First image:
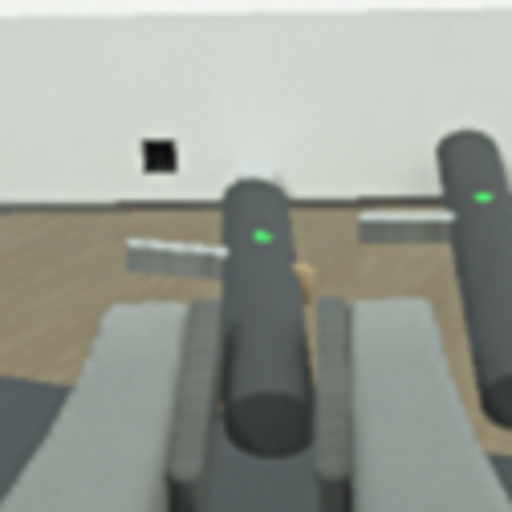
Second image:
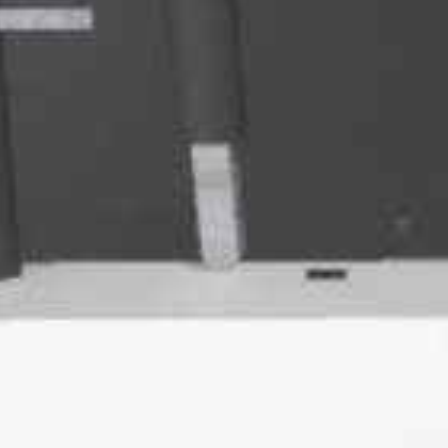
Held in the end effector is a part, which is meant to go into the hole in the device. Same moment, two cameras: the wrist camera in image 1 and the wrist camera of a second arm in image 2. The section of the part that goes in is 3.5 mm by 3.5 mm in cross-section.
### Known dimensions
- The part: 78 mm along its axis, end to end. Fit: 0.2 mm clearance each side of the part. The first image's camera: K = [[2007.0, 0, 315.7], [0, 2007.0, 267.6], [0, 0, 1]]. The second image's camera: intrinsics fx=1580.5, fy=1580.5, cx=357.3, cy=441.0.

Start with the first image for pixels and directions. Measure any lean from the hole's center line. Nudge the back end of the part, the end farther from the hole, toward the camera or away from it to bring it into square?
Away from it
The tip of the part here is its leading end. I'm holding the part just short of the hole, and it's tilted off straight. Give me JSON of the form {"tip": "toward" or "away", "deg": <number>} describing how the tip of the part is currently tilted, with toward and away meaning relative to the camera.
{"tip": "away", "deg": 5}
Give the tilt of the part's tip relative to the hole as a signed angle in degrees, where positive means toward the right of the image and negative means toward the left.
-2°
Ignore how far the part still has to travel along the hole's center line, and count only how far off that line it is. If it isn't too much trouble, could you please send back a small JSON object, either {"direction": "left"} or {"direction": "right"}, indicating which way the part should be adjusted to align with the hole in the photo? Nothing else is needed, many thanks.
{"direction": "left"}
